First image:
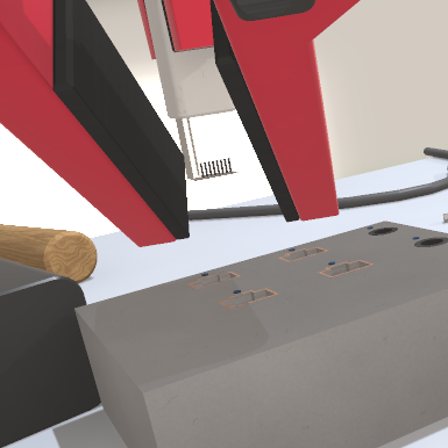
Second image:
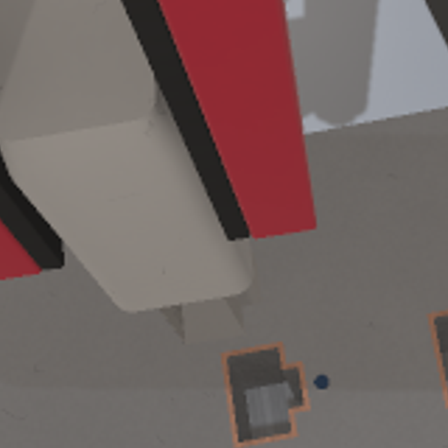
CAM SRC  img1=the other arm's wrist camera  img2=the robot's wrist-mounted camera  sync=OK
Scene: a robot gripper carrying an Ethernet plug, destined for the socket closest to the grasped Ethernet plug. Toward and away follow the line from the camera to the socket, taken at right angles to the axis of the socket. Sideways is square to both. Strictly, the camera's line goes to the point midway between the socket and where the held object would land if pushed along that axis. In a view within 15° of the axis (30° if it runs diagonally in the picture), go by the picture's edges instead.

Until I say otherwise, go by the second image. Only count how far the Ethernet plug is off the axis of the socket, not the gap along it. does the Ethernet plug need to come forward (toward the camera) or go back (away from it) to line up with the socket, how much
forward, 1.7 mm

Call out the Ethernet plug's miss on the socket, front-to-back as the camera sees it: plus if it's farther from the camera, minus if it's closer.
+1.7 mm

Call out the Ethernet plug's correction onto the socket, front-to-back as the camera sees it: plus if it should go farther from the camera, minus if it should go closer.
-1.7 mm
